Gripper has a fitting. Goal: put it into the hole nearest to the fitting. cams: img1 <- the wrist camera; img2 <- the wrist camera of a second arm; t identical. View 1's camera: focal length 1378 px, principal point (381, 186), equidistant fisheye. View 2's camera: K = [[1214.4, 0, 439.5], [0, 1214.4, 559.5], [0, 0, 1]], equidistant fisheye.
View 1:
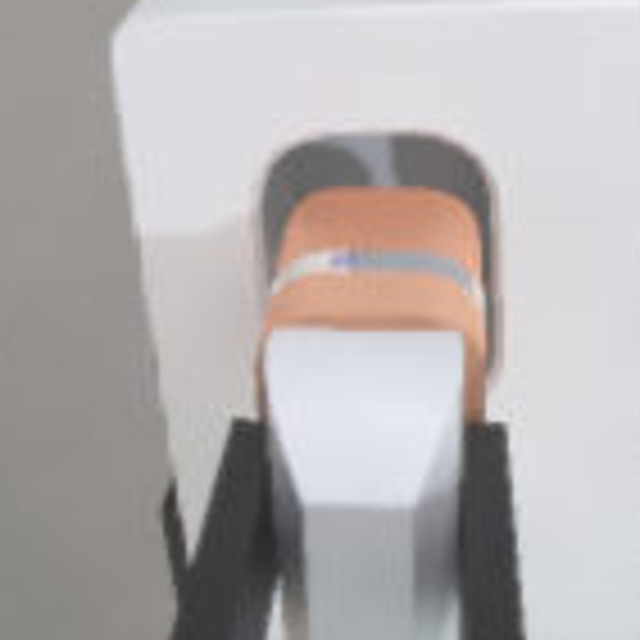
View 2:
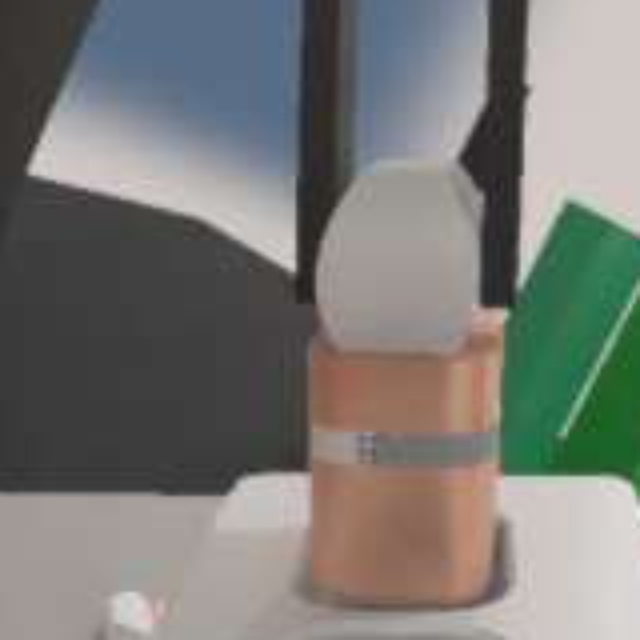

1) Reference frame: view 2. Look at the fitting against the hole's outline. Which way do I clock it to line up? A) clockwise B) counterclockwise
B
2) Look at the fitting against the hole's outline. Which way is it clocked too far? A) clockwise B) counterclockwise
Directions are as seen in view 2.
A
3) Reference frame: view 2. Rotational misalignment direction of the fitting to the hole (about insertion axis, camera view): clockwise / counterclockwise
clockwise
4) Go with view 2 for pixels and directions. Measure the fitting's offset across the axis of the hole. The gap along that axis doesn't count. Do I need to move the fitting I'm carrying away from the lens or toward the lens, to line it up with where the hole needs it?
I need to move it away from the lens.
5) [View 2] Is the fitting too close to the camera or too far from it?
Too close
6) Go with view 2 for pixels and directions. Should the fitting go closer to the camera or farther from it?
Farther
